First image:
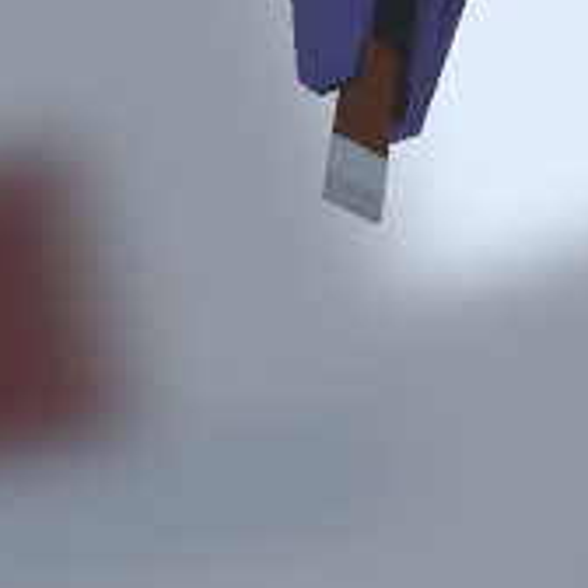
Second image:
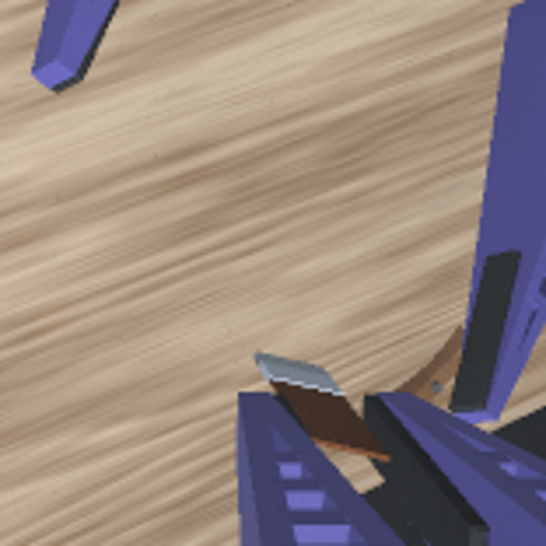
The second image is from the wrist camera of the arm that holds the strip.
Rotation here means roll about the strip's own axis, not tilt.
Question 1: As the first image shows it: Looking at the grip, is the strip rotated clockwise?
No
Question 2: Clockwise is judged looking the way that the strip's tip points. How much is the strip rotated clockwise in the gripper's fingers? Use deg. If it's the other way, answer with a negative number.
+14
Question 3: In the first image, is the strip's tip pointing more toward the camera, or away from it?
Toward
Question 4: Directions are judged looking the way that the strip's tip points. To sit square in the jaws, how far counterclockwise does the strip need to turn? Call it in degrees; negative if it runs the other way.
+14
